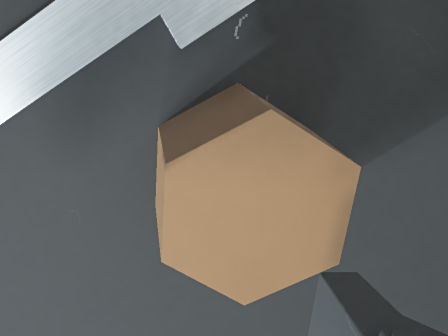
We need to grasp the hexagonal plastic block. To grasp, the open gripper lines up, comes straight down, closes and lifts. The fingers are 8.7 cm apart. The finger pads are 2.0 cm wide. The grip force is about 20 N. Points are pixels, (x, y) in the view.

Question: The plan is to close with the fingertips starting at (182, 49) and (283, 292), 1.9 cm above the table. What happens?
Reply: It's held firmly, and lifts cleanly.
